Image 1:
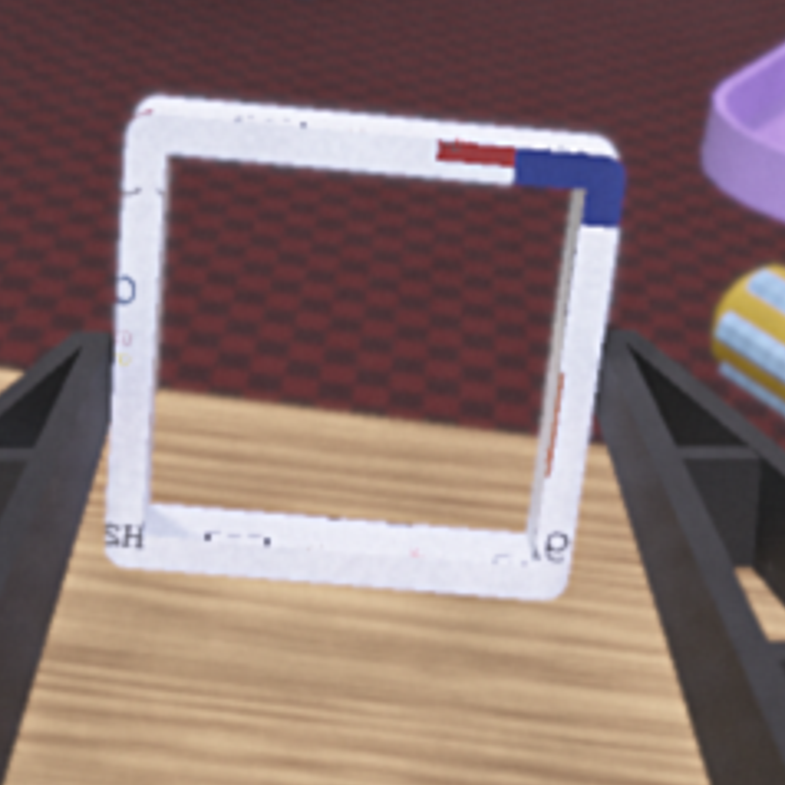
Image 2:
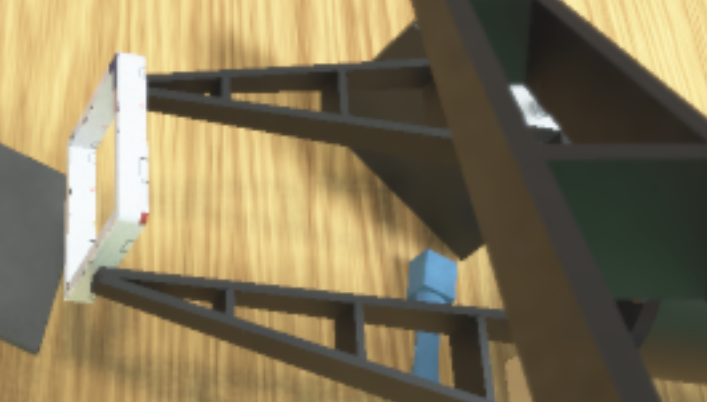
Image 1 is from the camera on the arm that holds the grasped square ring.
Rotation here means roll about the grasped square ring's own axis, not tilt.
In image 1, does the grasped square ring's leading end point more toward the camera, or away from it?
Away
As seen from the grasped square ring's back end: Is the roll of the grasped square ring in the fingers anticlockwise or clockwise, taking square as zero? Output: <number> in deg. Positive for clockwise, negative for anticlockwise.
5
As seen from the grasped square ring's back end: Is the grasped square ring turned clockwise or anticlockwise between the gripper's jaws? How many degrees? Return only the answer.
5° clockwise
